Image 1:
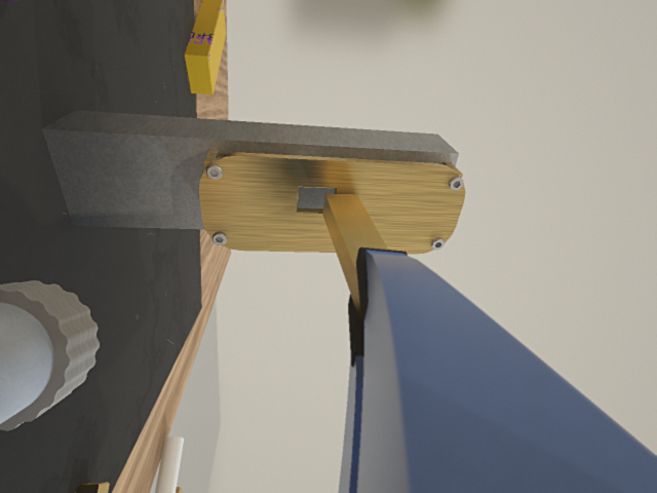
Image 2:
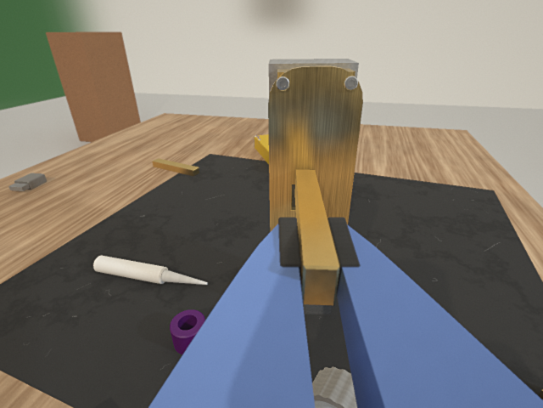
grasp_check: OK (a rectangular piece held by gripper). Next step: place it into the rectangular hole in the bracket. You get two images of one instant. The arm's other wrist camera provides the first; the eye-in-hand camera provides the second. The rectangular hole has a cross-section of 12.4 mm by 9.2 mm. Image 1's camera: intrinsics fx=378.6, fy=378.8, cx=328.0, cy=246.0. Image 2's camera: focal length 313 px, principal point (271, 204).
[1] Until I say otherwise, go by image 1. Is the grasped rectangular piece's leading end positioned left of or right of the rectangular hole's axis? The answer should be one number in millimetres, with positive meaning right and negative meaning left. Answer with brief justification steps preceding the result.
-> Tip at (339, 204), rectangular hole at (316, 200)
Gap along the axis ≈ 0.6 mm
Pushed straight in, it lands at (339, 203)
Its miss has a component of 22.1 px right
Scale that way ≈ 2.92 px/mm
Offset = 22.1 / 2.92 = 7.6 mm
Answer: +7.6
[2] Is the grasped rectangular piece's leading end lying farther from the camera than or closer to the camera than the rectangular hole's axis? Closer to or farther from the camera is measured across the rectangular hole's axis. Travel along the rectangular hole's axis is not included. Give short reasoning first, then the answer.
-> Image 1: tip at (339, 204), rectangular hole at (316, 200)
Image 2: tip at (304, 181), rectangular hole at (302, 197)
Let g be the gap along the axis, d the offset away from image 1's camera, and s the offset to the right in image 1
s ≈ 7.6 mm
In image 1 it looks 2.4 mm out along the axis: 0.46 g + 0.89 d - 0.06 s = 2.4
In image 2 it looks -6.6 mm out along the axis: 0.47 g - 0.11 d - 0.88 s = -6.6
Solving: g = 0.8 mm, d = 2.8 mm
Answer: Farther
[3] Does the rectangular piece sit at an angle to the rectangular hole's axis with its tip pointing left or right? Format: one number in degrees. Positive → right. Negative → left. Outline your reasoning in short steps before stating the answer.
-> Tip at (339, 204)
20 mm back along its center line: (353, 233)
If it were straight, that would be at (347, 235)
The difference has a component of 5.3 px right
At about 3.34 px/mm, that's 5.3 / 3.34 = 1.6 mm
Its back end leans asin(1.6 / 20) = 5° that way, so its tip points left
Answer: -5
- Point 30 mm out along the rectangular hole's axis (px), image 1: (324, 250)
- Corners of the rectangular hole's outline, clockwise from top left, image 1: (298, 187), (335, 188), (332, 213), (297, 211)
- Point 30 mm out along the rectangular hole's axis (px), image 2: (307, 237)
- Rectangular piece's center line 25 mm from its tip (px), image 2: (308, 206)
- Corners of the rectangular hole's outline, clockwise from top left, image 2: (292, 185), (313, 185), (312, 210), (291, 210)
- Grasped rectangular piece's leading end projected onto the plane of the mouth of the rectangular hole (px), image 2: (304, 181)
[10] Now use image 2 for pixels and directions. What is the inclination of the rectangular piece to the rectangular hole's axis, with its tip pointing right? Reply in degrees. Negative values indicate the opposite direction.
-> +1
